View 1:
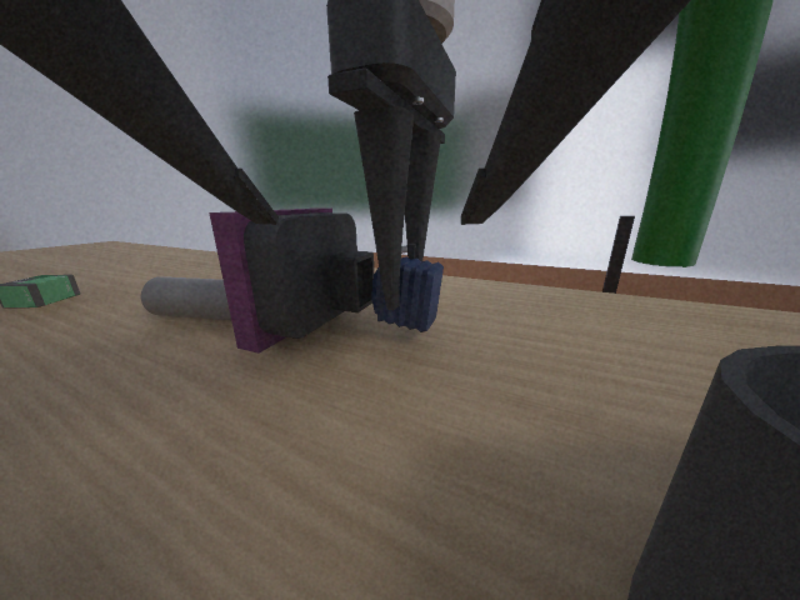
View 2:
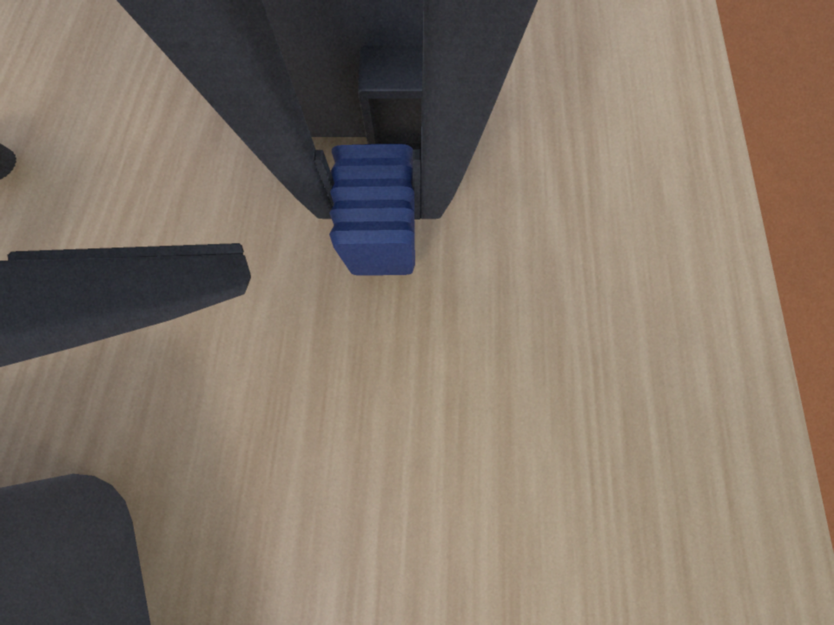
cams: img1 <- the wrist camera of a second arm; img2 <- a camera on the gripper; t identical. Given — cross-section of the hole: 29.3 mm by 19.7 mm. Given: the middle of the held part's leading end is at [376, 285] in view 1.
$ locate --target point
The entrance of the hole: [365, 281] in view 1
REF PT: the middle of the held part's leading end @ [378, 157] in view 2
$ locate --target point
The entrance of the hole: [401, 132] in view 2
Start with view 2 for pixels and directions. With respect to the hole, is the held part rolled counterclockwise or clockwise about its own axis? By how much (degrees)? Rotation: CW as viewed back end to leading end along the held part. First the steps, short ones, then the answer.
Across its leading end, its midline runs from [363, 158] to [392, 157]
Matched to the hole, that would run from [363, 158] to [392, 157]
So it's rolled about 0°
So: 0°

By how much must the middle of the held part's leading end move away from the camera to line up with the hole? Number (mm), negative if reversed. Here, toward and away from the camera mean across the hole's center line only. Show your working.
View 2: leading end at [378, 157], hole at [401, 132]
View 1: leading end at [376, 285], hole at [365, 281]
Let g be the gap along the axis, d the offset away from view 2's camera, and s the offset to the right in view 2
s ≈ -7.9 mm
In view 2 it looks 8.2 mm out along the axis: 0.75 g + 0.66 d + 0.02 s = 8.2
In view 1 it looks 1.6 mm across the axis (down is positive): 0.98 d - 0.21 s = 1.6
Solving: g = 11.2 mm, d = -0.1 mm
So: 0.1

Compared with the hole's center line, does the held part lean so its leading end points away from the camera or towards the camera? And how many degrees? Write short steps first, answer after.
If it were straight, the held part would be seen about 52° from end-on
It's seen about 58° from end-on
Its back end leans 58 - 52 = 6° away from the camera, so its leading end points towards the camera
So: 6° towards

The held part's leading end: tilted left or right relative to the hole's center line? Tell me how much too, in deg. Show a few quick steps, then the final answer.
Leading end at [378, 157]
30 mm back along its center line: [377, 240]
If it were straight, that would be at [375, 236]
The difference has a component of 2.2 px right
At about 3.04 px/mm, that's 2.2 / 3.04 = 0.7 mm
Its back end leans asin(0.7 / 30) = 1° that way, so its leading end points left
So: 1° left
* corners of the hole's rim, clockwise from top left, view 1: [357, 262], [372, 256], [373, 298], [359, 307]
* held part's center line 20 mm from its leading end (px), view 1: [406, 292]
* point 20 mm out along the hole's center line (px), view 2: [400, 181]
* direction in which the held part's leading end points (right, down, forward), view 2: [-0.02, -0.99, 0.16]
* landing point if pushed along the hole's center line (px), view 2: [378, 130]
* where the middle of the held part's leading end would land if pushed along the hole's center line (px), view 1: [359, 283]
